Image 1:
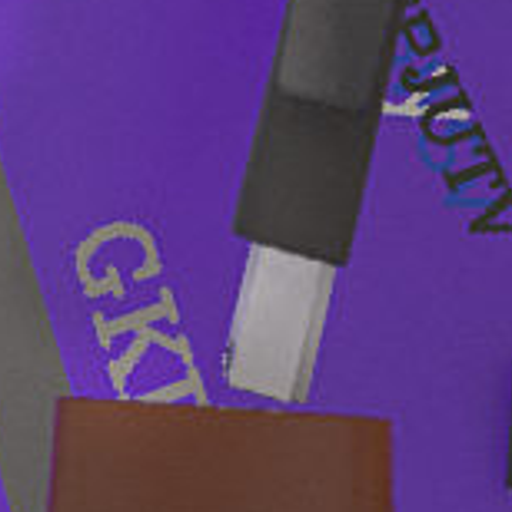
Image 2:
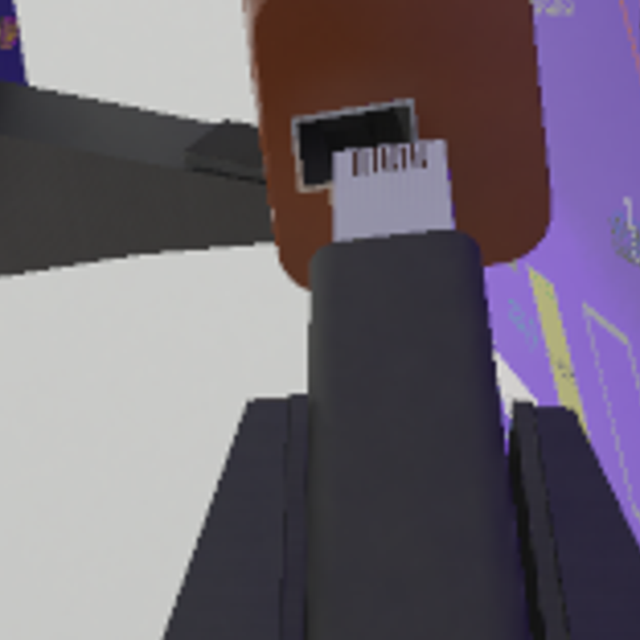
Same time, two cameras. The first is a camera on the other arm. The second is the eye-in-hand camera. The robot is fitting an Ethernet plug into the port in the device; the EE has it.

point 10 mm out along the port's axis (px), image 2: [370, 195]
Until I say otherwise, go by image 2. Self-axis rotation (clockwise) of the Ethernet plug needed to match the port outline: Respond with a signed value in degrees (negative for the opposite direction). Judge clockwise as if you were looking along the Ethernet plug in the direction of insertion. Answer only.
3
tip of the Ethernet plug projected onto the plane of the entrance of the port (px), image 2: [389, 158]
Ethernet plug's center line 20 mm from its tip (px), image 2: [401, 327]
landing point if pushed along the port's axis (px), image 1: [252, 408]
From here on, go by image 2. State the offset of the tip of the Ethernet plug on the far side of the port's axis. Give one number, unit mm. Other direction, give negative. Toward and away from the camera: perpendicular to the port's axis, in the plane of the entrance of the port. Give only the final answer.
2.6
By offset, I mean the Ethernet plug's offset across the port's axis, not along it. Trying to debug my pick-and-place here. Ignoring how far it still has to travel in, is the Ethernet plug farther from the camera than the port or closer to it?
Farther
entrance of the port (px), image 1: [235, 407]
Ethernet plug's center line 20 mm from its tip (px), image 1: [296, 206]
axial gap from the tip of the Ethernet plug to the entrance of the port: 2.3 mm
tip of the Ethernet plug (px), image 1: [253, 386]
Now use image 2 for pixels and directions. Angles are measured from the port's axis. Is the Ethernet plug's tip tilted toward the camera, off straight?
Yes.
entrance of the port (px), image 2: [356, 145]
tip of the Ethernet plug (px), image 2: [392, 169]
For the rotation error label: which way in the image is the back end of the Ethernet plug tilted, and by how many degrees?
Left, 10°
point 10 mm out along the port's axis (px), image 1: [238, 309]
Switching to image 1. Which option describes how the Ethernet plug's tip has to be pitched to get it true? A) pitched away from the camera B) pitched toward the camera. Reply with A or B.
B
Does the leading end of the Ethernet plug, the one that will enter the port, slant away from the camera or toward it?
away
